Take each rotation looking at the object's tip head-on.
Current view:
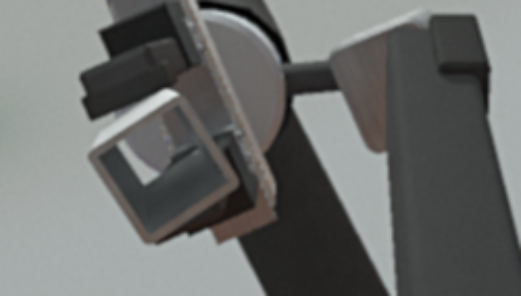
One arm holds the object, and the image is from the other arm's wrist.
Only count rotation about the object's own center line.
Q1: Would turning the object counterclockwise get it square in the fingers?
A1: no
